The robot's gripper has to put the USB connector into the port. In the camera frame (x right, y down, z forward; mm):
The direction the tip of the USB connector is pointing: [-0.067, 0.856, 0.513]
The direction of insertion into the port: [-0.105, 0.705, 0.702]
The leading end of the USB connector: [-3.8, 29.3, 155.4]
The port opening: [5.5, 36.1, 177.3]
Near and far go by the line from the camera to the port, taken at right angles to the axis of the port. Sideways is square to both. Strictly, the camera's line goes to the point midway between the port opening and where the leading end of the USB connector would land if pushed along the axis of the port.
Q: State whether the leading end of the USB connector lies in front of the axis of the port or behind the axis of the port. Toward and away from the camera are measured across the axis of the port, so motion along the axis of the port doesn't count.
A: In front

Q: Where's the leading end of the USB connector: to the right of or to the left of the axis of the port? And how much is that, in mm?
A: 10 mm left

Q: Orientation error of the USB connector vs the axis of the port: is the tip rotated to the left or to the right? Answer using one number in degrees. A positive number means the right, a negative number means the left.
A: 4.2

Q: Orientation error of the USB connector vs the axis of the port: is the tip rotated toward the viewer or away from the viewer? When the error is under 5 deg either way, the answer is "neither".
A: Toward
